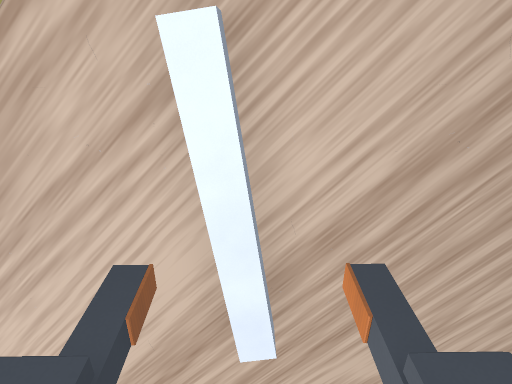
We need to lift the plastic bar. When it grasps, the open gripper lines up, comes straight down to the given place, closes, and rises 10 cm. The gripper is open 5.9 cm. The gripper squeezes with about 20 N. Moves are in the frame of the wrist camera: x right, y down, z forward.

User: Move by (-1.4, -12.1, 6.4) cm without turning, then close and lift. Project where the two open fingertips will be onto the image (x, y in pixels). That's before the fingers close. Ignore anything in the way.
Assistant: (167, 5) and (282, 6)

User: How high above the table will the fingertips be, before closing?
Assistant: 1.2 cm

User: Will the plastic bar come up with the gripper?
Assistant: No.

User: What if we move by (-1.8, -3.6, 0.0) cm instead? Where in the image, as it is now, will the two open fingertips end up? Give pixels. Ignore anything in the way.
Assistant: (96, 161) and (285, 161)

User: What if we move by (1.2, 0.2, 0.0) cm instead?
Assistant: (193, 283) and (381, 282)
